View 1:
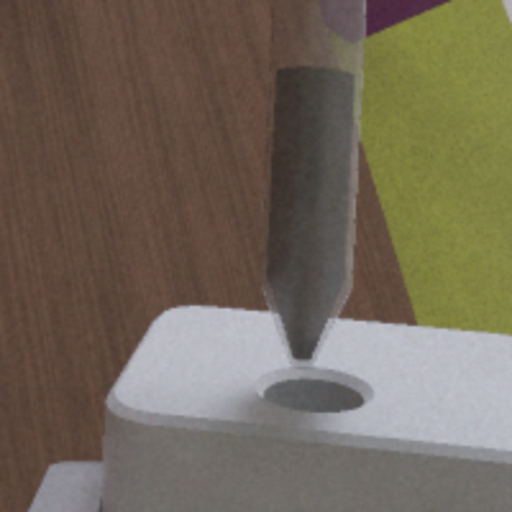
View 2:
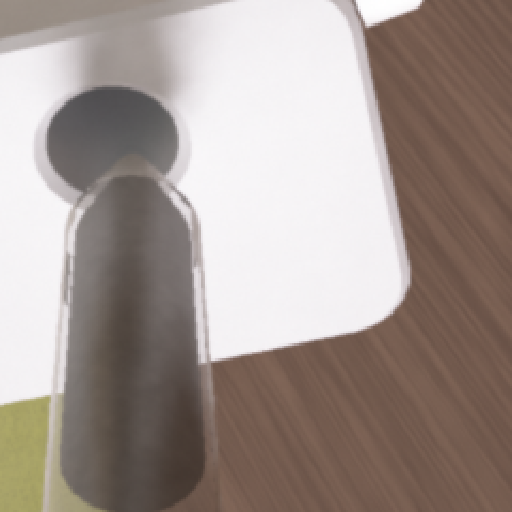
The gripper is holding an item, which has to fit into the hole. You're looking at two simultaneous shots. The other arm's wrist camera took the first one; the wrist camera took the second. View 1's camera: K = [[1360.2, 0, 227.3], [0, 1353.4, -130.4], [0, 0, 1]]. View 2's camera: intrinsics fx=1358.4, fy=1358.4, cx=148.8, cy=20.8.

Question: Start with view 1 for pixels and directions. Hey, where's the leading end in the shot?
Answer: (301, 364)

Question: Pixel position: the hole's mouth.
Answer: (314, 388)

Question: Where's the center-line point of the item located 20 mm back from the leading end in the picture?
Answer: (311, 166)

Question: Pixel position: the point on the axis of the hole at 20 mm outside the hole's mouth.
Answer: (323, 187)

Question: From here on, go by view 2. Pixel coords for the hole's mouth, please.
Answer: (112, 150)

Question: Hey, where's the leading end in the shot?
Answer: (132, 167)

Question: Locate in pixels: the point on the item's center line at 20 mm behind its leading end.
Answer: (132, 347)

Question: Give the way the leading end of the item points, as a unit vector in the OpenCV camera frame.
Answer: [-0.01, -0.44, 0.90]

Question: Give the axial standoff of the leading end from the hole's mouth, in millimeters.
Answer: 2.1 mm

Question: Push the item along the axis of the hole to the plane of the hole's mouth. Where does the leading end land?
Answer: (132, 151)

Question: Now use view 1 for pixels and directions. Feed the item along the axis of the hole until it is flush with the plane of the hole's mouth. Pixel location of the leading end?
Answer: (300, 385)

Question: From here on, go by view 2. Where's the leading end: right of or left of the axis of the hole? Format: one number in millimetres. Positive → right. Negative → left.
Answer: 1.5

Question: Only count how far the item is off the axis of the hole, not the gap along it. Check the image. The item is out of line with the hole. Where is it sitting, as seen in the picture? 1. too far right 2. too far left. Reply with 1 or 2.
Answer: 1

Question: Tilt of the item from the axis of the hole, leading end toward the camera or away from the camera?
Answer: Away

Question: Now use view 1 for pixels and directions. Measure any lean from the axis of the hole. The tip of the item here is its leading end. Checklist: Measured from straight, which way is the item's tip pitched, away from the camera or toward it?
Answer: The tip is pitched 2° away from the camera.

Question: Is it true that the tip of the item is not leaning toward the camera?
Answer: Yes

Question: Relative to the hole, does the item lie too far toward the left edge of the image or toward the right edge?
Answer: It lies too far toward the left edge.

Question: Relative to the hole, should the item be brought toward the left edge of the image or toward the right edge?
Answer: It should be brought toward the right edge.
